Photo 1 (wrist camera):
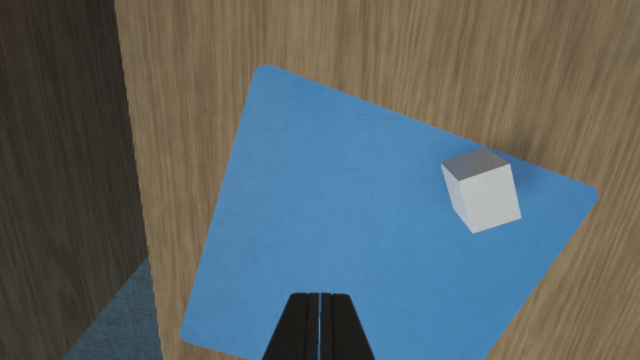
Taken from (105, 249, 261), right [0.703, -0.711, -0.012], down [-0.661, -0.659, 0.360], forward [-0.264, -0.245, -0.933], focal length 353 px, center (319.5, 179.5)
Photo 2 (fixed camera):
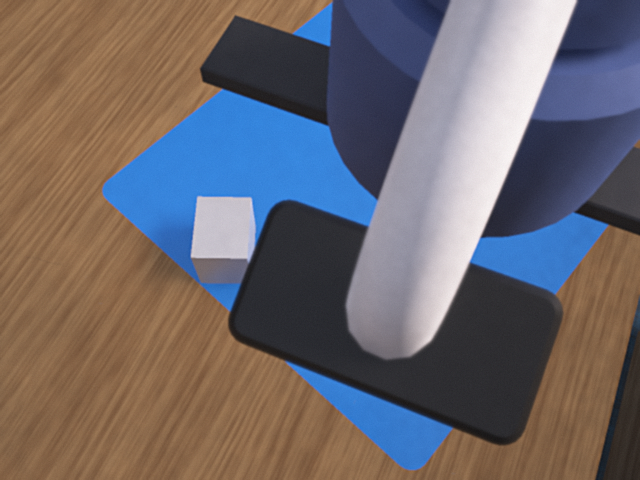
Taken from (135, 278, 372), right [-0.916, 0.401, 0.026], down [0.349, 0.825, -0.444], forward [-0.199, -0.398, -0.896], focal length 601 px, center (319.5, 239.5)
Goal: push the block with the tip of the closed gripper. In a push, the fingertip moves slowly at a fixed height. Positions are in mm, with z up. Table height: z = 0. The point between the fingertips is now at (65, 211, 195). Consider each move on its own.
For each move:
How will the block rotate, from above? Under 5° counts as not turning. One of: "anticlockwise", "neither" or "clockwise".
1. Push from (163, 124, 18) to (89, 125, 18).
anticlockwise
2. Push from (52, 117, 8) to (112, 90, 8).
anticlockwise
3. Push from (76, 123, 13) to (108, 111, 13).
clockwise
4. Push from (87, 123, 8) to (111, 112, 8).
clockwise
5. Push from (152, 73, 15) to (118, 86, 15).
clockwise
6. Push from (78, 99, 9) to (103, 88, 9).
anticlockwise
